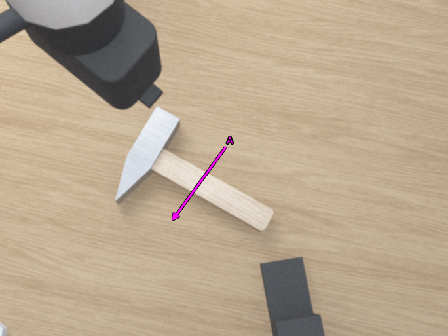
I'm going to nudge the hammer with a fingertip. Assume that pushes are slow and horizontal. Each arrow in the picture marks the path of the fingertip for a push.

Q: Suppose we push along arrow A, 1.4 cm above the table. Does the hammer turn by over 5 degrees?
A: Yes
